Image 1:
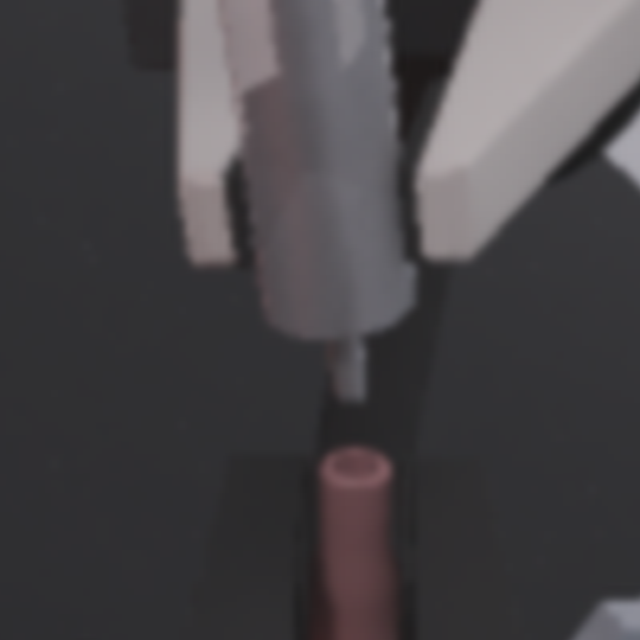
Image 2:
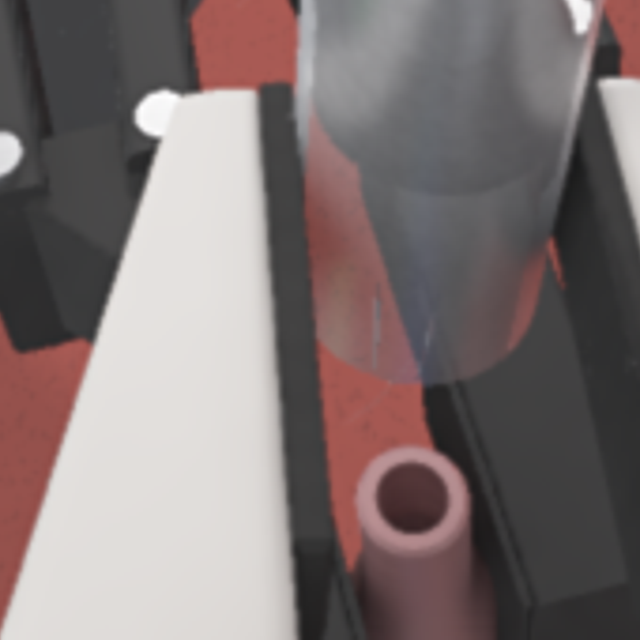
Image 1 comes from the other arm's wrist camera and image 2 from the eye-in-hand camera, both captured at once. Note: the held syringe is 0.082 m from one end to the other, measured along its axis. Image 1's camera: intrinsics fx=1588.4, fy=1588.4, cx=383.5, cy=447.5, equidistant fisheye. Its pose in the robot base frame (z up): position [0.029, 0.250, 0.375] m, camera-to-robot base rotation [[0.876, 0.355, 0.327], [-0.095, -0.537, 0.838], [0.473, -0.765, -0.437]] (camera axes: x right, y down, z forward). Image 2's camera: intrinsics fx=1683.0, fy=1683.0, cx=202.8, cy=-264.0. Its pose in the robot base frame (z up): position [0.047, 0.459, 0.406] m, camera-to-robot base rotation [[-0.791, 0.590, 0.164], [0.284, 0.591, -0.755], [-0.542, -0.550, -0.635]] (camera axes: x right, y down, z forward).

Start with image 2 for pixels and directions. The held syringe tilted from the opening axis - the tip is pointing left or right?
left
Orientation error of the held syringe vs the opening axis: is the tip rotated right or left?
left
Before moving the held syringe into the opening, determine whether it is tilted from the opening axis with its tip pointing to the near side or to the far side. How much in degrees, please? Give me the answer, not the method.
1 degree to the near side
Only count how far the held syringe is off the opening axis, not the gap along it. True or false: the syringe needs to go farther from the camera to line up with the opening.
False
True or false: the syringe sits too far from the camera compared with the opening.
True
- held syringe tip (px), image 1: (350, 393)
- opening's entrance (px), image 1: (356, 465)
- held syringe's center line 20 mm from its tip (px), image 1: (329, 228)
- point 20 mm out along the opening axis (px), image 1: (358, 313)
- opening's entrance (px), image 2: (412, 497)
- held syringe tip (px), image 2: (398, 361)
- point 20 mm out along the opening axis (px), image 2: (399, 351)
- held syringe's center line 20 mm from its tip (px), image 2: (422, 187)
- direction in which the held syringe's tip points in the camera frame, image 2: [0.00, 0.77, 0.64]
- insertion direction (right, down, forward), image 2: [0.12, 0.76, 0.64]
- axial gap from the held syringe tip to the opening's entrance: 12 mm
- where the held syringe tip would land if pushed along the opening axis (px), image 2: (406, 446)
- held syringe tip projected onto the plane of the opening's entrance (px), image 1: (349, 483)
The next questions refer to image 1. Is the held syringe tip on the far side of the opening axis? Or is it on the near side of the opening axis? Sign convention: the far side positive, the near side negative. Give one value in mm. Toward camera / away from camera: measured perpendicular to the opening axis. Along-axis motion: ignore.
-4
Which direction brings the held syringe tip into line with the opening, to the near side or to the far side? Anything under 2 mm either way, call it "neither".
far side
